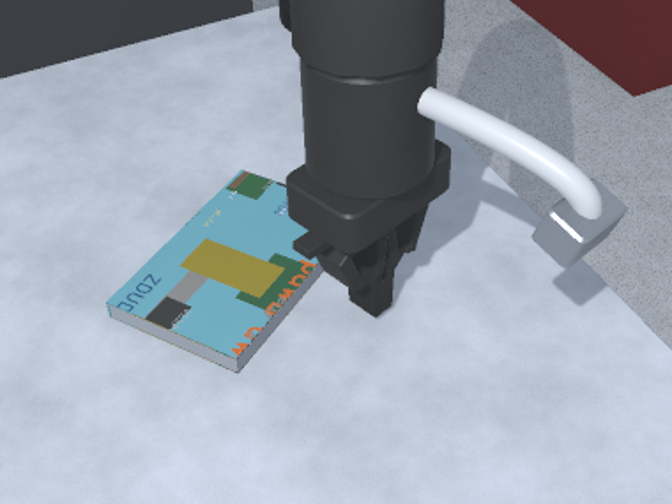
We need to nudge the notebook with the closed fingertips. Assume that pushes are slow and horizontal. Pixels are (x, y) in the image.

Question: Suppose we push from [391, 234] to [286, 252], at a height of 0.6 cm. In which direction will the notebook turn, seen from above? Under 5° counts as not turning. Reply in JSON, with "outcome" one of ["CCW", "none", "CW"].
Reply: {"outcome": "CCW"}
